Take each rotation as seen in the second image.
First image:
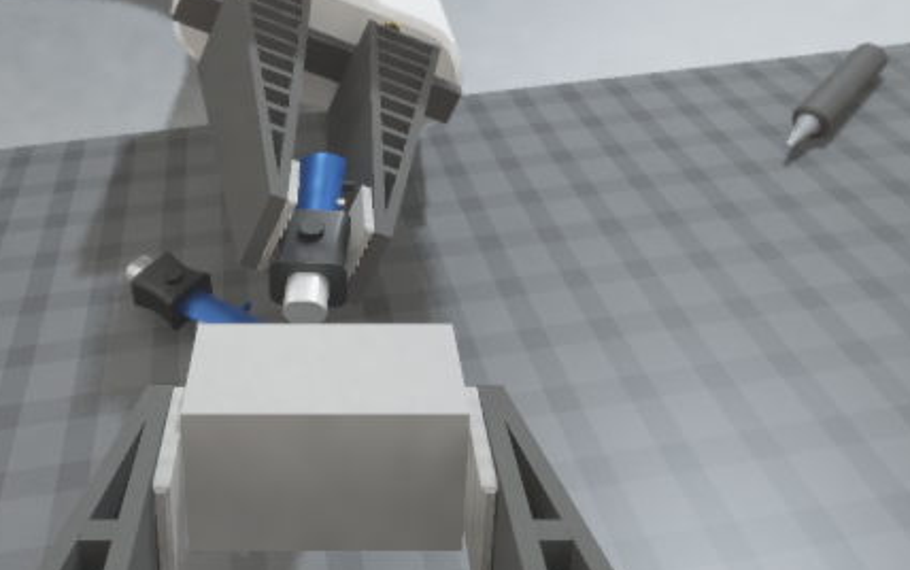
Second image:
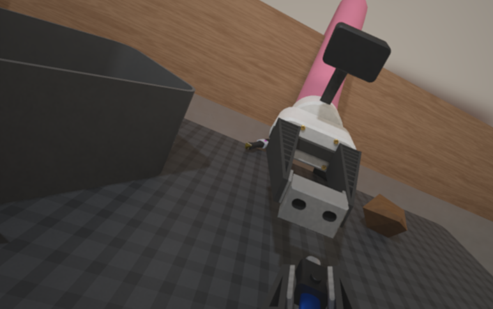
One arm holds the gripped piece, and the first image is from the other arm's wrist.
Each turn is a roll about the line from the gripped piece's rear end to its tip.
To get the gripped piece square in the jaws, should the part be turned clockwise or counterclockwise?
Counterclockwise
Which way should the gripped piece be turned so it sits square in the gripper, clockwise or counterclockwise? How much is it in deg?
Counterclockwise, 23°
